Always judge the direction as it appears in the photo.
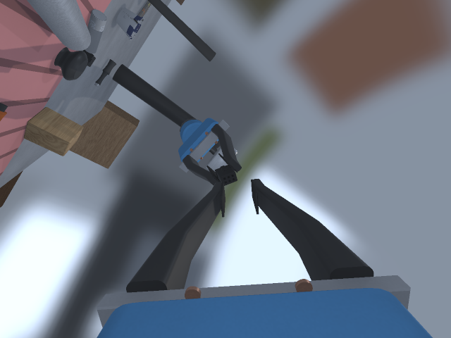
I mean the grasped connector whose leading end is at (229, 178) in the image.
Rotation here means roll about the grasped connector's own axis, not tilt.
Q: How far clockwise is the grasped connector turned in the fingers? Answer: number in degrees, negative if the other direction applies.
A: 28.8
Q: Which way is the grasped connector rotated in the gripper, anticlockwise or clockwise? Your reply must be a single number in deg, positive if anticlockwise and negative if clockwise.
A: -28.8
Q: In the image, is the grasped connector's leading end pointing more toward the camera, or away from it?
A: Toward
